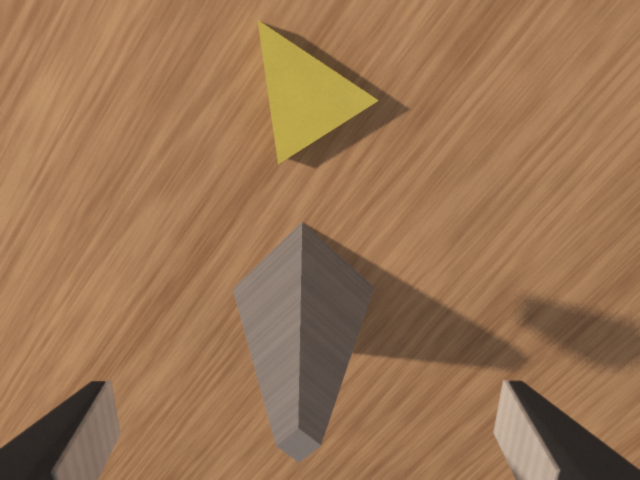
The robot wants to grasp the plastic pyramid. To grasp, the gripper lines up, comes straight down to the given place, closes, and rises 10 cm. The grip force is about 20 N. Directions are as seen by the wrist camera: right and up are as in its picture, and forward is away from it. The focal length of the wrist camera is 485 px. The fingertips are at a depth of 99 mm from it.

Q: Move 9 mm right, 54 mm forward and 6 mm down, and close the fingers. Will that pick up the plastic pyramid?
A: No

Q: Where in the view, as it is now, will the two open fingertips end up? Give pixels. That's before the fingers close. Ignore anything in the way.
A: (215, 366) and (463, 366)

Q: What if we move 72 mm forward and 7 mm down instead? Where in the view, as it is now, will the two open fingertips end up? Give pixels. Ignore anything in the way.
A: (202, 357) and (423, 357)
